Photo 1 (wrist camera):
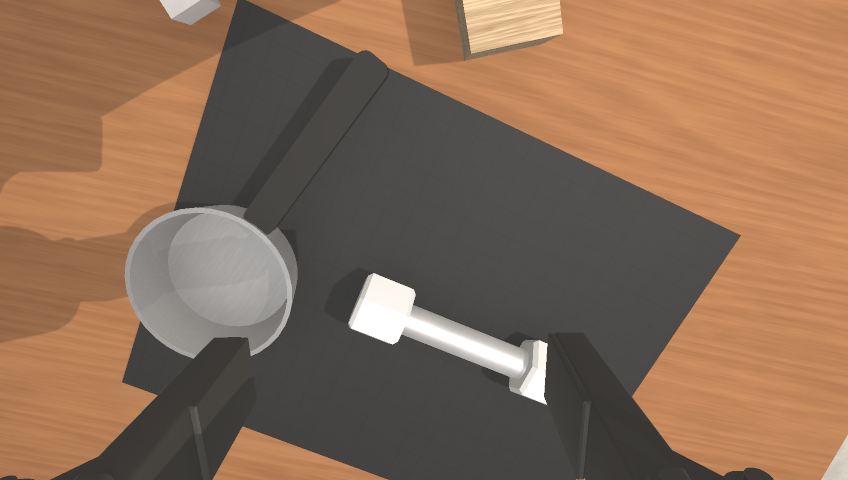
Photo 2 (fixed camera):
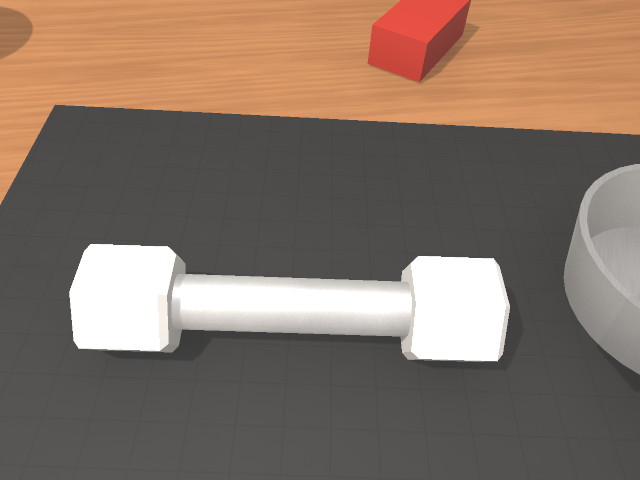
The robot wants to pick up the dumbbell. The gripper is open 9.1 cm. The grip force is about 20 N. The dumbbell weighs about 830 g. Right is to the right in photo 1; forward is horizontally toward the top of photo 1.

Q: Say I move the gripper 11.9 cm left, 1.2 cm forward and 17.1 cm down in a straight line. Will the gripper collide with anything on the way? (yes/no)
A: no
